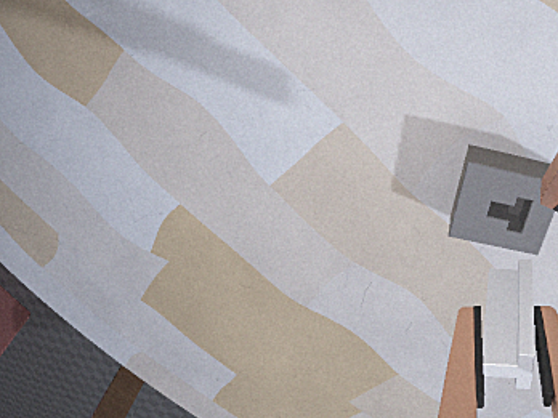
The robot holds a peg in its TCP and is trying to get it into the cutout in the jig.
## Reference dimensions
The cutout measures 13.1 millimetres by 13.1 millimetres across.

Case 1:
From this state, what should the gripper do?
Swing the peg's back end 3° right and 2° away from the camera, pivoting on its tip. Twist it 13° clockwise, as seen from its back end. Move the peg 1 mm right. Then push it straight in.
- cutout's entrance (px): (507, 213)
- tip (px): (509, 275)
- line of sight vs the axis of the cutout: 32°
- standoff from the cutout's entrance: 33 mm
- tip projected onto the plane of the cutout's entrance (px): (505, 212)
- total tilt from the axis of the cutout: 3°
